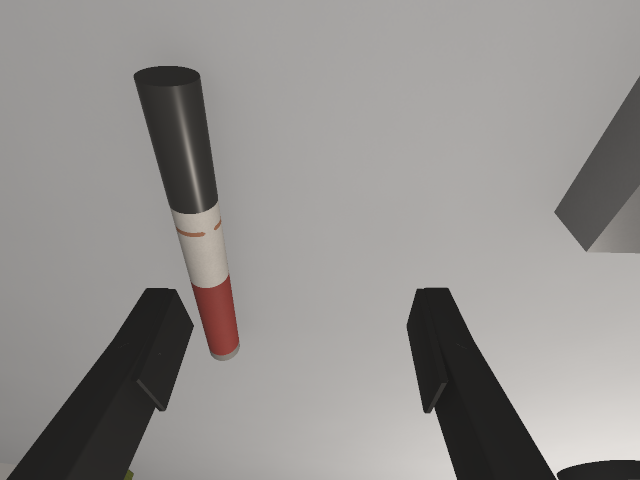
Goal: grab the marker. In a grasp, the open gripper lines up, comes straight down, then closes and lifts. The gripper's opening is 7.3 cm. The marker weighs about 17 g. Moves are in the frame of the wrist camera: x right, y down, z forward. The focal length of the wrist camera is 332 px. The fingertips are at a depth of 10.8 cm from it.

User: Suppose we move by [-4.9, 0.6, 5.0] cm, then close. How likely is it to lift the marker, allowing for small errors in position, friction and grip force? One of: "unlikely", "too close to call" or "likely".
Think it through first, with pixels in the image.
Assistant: Open fingertips: [125, 299] and [278, 299]
Their height above the table: 0.5 cm
Way in: clear.
The fingers overlap it by 1.1 cm from their tips.
Width at the pads: 1.9 cm
Once gripped, the pads press on it head-on.
Weight: about 17 g
Center of mass: [206, 258], 3.1 cm horizontally from the middle of where it's gripped
The pads can hold that.
Answer: likely
